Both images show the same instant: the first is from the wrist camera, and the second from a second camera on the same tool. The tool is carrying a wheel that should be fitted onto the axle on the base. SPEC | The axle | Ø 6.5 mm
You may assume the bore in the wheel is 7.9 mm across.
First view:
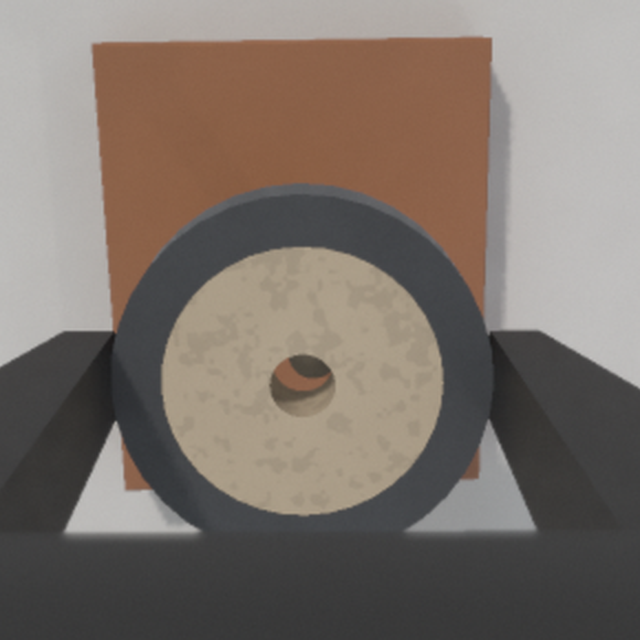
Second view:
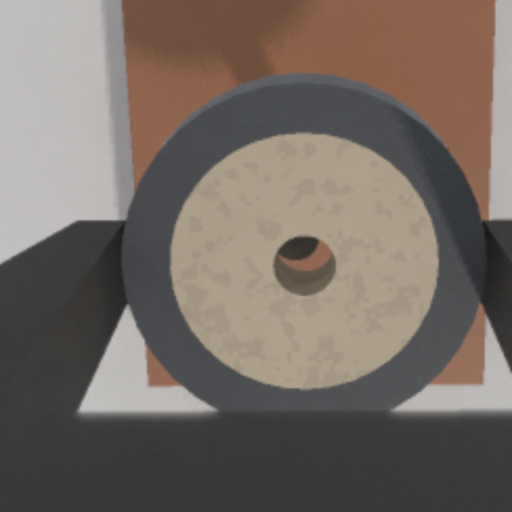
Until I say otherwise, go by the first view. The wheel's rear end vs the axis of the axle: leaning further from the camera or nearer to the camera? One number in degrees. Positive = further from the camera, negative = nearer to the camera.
-0.5
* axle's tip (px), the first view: (313, 355)
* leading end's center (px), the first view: (303, 361)
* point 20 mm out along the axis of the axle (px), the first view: (320, 405)
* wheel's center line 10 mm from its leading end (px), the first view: (302, 385)
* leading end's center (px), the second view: (305, 243)
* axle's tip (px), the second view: (295, 238)
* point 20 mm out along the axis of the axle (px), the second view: (287, 283)
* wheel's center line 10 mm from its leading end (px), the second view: (304, 265)
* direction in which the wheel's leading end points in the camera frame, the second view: [-0.02, -0.30, 0.95]
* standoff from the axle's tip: 2.8 mm
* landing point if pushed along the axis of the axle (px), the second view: (305, 237)
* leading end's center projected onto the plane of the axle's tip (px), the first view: (302, 355)
